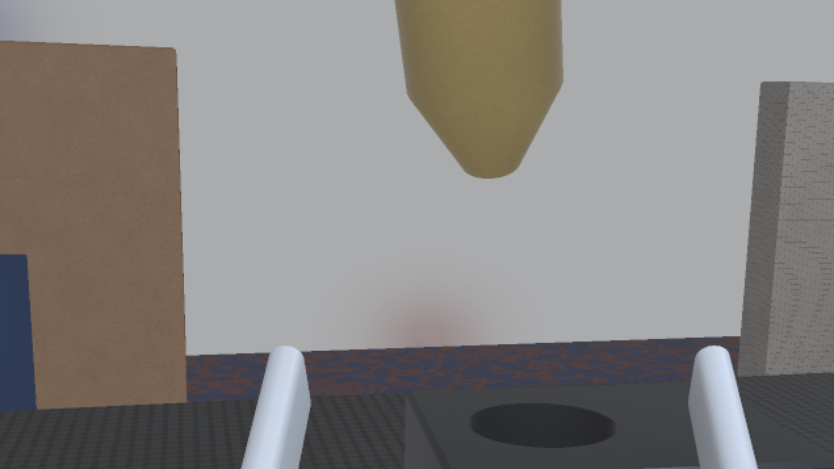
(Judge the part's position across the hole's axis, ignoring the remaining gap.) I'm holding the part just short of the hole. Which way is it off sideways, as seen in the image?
Left.

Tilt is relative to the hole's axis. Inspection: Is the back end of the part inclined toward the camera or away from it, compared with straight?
The back end is inclined 28° toward the camera.

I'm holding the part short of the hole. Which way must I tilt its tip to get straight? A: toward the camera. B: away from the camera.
A

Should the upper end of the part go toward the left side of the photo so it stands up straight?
No

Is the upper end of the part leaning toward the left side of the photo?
Yes

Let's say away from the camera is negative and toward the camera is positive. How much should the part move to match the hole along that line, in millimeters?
+5.6 mm
